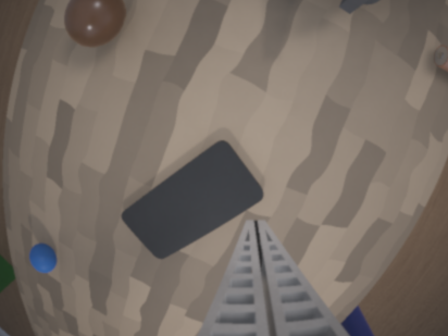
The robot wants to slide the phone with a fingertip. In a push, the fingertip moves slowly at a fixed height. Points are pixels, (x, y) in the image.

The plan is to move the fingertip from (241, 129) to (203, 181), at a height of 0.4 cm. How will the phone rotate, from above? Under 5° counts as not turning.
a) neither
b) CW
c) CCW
a
